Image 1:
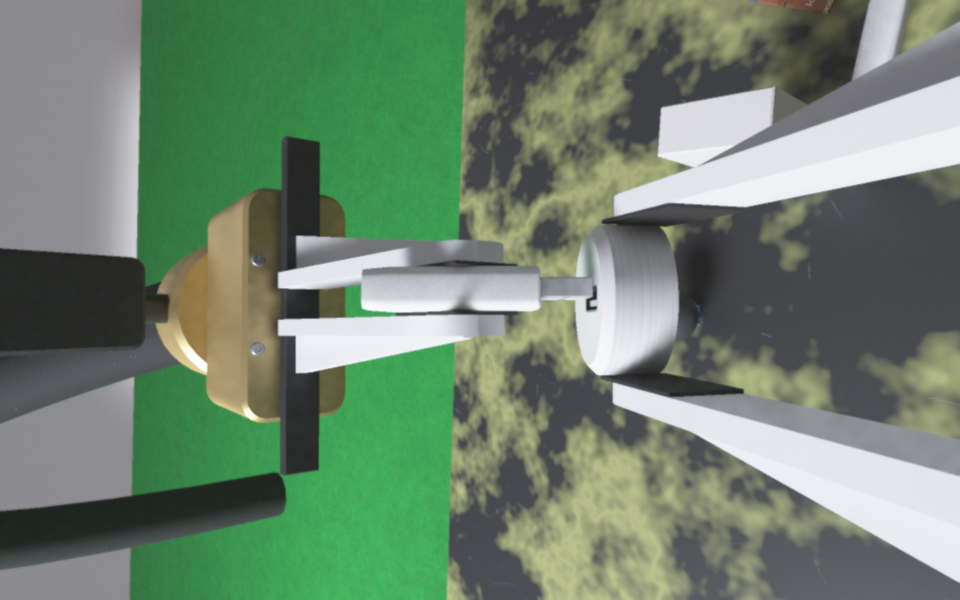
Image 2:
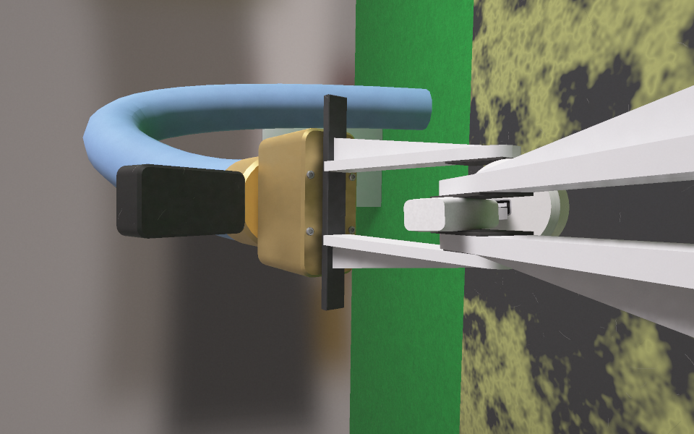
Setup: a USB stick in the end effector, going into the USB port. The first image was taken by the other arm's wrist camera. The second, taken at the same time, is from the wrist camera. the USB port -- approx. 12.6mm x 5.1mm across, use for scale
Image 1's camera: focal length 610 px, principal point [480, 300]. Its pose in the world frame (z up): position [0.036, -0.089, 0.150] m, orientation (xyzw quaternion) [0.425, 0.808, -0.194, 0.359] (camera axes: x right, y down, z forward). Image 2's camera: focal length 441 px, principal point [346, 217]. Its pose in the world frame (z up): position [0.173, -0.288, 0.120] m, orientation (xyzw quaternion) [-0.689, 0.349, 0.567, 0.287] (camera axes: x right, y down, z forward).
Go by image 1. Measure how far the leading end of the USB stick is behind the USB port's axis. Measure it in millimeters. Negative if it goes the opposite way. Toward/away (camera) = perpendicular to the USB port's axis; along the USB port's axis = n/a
0
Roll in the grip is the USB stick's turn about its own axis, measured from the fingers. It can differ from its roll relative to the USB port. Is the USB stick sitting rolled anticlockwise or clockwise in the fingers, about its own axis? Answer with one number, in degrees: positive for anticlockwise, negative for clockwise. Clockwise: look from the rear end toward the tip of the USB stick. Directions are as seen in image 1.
1
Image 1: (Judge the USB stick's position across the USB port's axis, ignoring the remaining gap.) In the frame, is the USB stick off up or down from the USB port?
up
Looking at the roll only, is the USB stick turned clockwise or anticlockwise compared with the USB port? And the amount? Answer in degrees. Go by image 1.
anticlockwise, 1°
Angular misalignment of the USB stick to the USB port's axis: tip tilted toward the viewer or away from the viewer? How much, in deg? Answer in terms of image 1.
0°
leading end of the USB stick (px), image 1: [587, 288]
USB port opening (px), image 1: [591, 299]
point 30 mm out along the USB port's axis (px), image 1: [464, 300]
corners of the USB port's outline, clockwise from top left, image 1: [585, 290], [597, 287], [597, 309], [586, 310]
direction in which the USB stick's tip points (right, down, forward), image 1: [1.00, -0.01, 0.03]
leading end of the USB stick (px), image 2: [491, 214]
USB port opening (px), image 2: [493, 207]
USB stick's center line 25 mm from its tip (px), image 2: [463, 214]
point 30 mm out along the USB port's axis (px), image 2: [459, 206]
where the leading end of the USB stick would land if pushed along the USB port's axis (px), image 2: [492, 214]
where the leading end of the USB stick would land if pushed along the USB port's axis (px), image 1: [591, 288]
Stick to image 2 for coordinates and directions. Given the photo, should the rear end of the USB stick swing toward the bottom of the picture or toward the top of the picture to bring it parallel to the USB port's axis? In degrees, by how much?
0°
